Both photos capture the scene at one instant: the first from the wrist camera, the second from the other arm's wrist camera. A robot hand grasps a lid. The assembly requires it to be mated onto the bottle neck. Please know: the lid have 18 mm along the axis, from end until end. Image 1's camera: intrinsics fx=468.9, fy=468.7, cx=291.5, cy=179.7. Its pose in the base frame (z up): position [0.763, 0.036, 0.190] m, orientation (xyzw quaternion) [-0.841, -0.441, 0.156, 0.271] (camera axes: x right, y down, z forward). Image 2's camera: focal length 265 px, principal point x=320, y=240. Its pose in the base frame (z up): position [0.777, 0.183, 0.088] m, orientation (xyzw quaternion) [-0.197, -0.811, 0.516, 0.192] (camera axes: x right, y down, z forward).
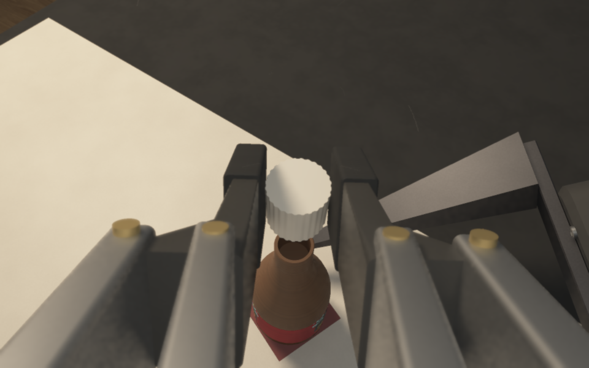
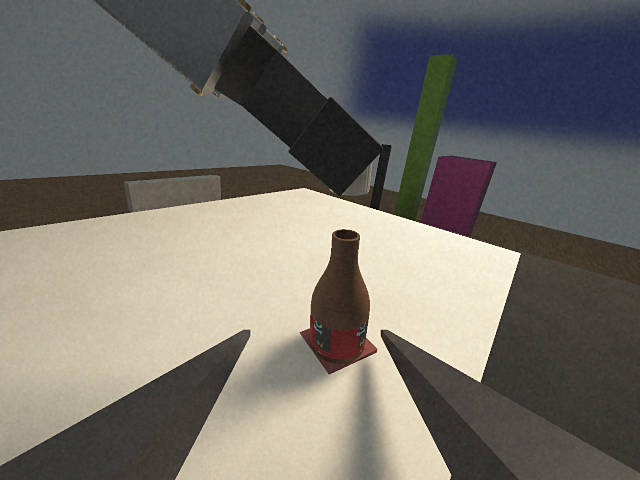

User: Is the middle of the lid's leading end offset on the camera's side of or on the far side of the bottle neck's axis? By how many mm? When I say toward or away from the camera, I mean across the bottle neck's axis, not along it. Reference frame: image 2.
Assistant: 0 mm
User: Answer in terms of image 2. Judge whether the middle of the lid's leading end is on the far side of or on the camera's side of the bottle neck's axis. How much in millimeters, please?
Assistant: 0 mm
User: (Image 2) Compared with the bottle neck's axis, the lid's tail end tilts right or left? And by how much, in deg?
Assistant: 0°
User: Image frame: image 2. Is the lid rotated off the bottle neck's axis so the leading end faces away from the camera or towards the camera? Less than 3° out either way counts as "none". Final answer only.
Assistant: none
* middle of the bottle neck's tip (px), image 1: x=294, y=244
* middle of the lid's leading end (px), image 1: x=296, y=214
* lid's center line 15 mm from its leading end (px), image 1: x=298, y=190
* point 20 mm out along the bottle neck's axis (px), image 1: x=296, y=219
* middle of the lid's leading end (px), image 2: x=349, y=189
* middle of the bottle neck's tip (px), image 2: x=346, y=234
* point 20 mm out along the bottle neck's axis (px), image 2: x=349, y=198
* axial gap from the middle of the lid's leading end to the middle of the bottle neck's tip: 24 mm
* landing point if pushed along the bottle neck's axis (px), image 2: x=345, y=234
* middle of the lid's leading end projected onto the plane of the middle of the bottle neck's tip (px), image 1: x=293, y=245
